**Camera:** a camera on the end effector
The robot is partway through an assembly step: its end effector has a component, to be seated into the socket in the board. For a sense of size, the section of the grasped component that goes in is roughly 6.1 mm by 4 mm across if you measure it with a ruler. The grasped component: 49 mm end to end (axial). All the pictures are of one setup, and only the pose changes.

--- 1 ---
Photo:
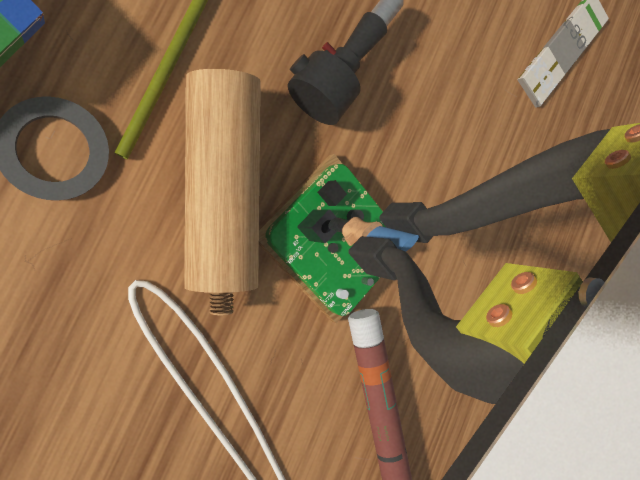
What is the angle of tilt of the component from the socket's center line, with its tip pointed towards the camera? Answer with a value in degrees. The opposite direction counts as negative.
3.3

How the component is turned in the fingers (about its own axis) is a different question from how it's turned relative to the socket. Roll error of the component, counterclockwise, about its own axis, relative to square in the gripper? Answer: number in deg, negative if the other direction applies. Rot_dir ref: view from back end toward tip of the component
-4.8

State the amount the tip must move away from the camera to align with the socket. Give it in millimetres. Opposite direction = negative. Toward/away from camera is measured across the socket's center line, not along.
0.1
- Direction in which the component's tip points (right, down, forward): [-0.46, -0.16, 0.87]
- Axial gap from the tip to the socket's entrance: 6.1 mm

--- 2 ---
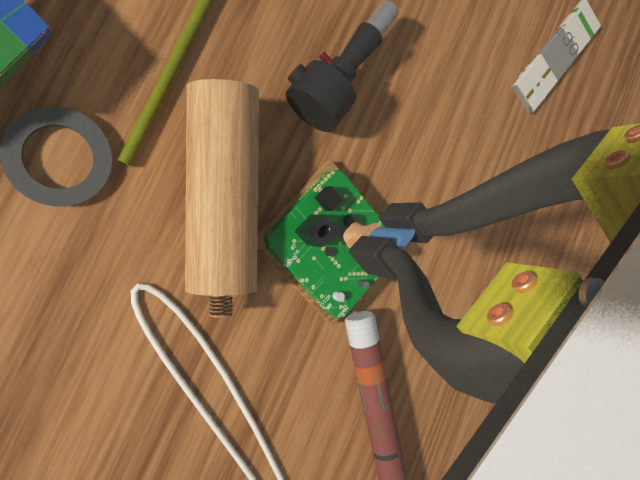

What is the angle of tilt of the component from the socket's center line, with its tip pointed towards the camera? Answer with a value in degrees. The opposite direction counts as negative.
0.0

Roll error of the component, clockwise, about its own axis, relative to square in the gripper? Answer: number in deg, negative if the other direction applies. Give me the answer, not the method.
0.0

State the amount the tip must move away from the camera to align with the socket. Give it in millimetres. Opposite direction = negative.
0.0
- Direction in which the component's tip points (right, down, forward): [-0.42, -0.06, 0.90]
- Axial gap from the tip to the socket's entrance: 11.8 mm

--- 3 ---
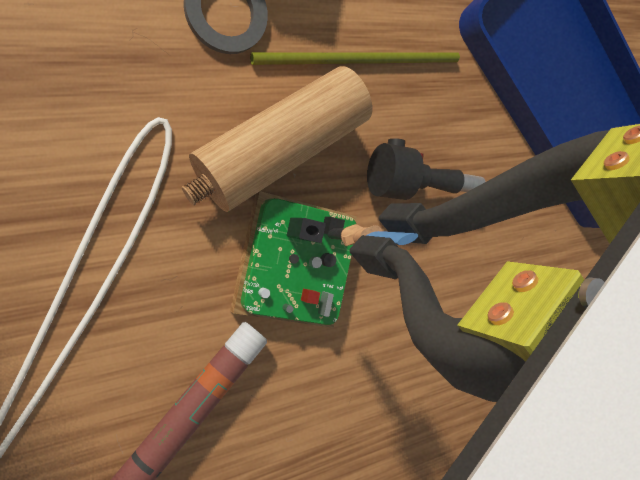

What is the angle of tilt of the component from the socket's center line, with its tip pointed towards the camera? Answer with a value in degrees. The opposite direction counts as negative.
2.0

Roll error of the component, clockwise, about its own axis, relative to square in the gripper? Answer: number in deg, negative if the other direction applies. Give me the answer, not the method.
26.3

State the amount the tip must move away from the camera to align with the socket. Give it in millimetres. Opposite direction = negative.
1.4
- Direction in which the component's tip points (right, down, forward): [-0.46, -0.05, 0.89]
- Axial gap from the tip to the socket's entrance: 24.0 mm

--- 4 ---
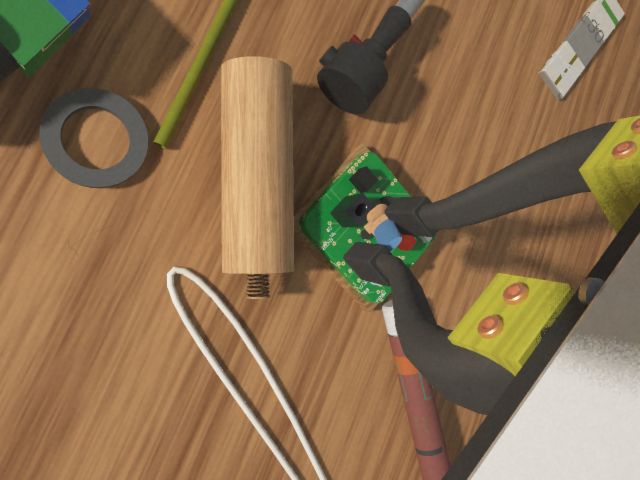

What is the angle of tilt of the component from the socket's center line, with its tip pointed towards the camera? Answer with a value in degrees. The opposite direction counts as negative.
-25.9

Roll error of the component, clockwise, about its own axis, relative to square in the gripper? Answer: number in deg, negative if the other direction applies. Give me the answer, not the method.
0.3

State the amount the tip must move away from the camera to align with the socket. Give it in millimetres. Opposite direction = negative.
-3.2
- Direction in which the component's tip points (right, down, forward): [0.00, -0.33, 0.95]
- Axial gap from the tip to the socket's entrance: 6.2 mm

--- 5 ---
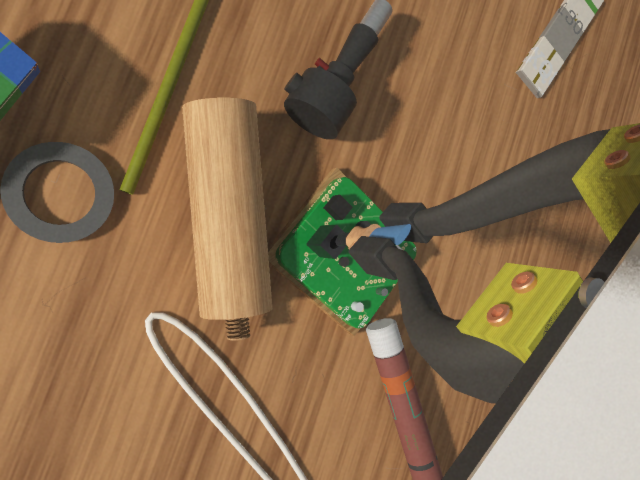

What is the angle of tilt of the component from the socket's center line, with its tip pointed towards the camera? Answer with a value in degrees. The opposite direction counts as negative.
-2.1

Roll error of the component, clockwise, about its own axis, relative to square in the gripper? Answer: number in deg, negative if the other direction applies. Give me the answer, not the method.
-5.5

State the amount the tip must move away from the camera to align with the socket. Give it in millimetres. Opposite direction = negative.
-0.4
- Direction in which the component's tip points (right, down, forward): [-0.36, 0.03, 0.93]
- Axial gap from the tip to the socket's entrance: 3.9 mm

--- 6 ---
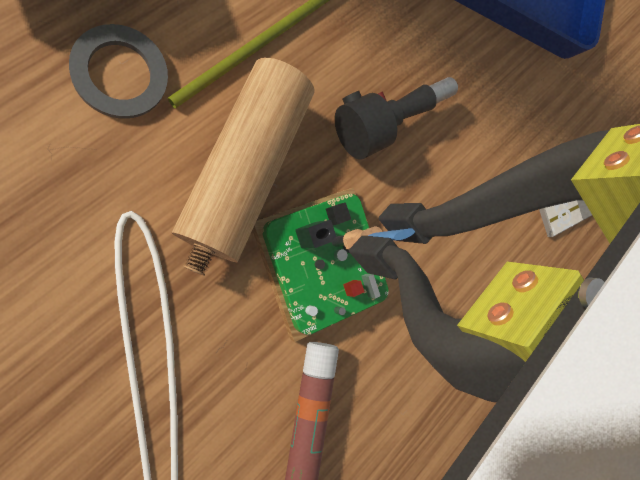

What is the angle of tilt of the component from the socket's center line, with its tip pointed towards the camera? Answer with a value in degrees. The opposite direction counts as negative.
0.0

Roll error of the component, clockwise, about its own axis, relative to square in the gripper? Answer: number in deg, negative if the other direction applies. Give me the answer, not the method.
26.4

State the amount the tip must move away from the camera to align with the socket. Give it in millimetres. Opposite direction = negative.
-0.8
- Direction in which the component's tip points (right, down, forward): [-0.40, 0.05, 0.92]
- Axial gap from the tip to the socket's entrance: 12.8 mm

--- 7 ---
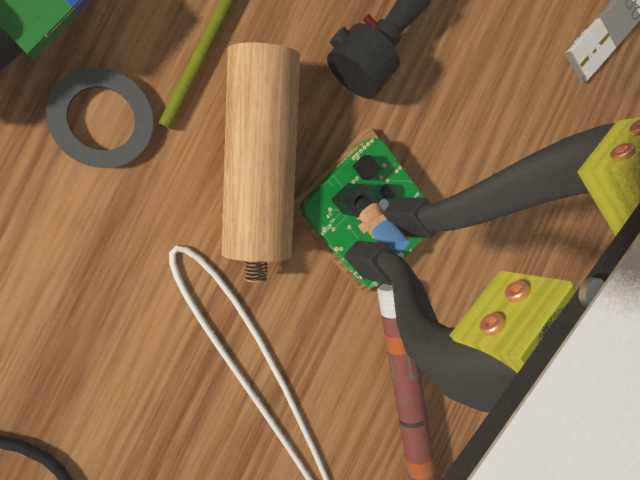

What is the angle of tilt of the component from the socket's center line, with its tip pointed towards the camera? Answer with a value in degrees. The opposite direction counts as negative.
-9.5

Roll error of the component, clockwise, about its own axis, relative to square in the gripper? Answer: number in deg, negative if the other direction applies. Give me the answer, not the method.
-0.7

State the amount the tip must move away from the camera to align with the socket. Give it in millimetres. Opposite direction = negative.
2.7
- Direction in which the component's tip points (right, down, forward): [-0.15, -0.37, 0.92]
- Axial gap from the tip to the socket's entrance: 7.5 mm

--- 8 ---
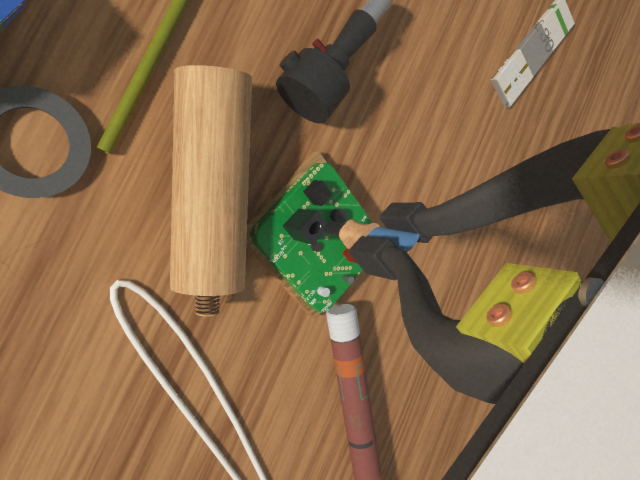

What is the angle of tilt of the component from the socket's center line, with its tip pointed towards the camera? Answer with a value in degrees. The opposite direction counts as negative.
0.0

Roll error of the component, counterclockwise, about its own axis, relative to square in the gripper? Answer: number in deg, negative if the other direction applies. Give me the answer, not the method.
-0.1

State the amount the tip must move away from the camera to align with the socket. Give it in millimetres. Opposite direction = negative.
-0.2
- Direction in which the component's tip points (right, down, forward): [-0.52, -0.13, 0.84]
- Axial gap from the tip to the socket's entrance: 9.5 mm
